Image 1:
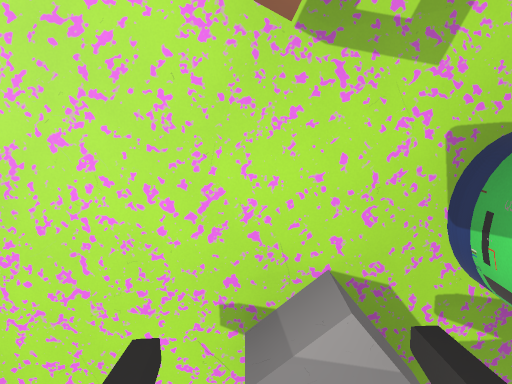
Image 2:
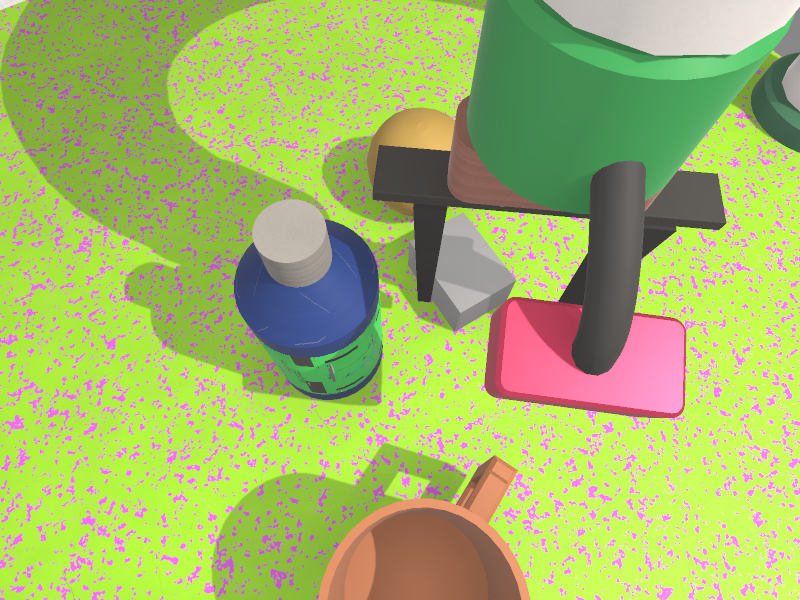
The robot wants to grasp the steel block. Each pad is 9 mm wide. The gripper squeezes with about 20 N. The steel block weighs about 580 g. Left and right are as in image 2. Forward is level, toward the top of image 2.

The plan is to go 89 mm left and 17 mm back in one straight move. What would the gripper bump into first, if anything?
The bottle
